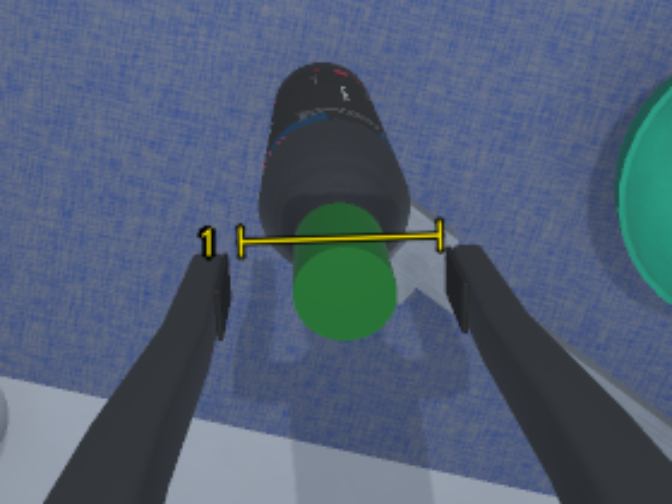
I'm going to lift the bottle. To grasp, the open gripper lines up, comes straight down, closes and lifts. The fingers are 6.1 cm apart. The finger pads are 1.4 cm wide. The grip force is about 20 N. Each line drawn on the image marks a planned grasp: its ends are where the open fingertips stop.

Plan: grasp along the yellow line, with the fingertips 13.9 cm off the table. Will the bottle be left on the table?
No
